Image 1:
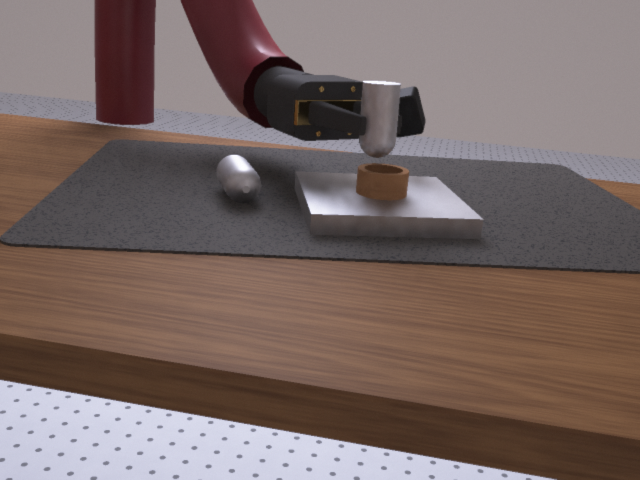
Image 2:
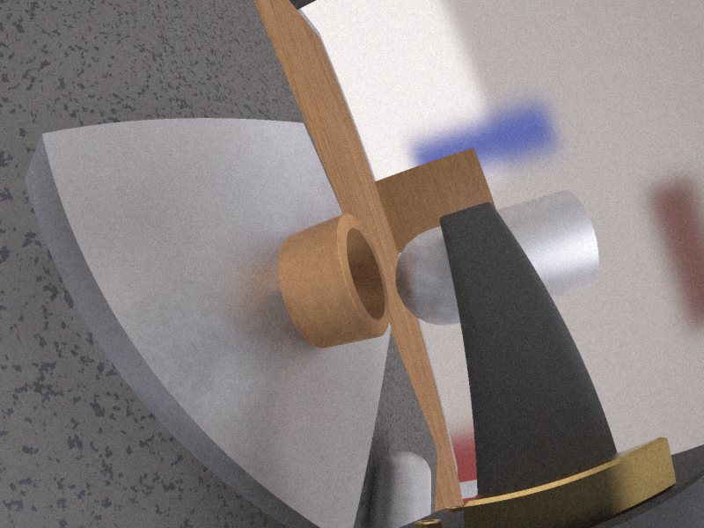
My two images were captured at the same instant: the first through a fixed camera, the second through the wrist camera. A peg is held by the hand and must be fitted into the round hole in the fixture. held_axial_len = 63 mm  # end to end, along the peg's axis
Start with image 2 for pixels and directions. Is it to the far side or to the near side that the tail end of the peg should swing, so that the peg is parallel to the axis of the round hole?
far side
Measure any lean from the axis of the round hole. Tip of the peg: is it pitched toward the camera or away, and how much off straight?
Away, 2°
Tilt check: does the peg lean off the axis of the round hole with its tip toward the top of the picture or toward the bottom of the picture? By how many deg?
up, 1 degree
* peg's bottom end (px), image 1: (376, 157)
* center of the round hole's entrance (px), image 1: (383, 169)
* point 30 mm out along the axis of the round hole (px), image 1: (387, 134)
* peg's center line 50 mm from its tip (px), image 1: (380, 98)
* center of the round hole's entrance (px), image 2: (367, 273)
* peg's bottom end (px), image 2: (398, 288)
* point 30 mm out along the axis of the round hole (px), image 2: (451, 248)
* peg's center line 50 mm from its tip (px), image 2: (542, 248)
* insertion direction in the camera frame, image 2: [-0.90, 0.28, 0.33]
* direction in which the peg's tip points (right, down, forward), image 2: [-0.90, 0.26, 0.36]
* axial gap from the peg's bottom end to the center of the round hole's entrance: 0.0092 m
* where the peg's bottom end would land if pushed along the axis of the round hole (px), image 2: (373, 295)
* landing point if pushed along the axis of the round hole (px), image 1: (375, 167)
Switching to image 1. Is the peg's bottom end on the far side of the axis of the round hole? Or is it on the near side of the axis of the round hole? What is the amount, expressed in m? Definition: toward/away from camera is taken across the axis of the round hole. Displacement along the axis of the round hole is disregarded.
far side, 0.0021 m
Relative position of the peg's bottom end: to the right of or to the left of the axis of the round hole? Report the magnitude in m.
left, 0.0074 m
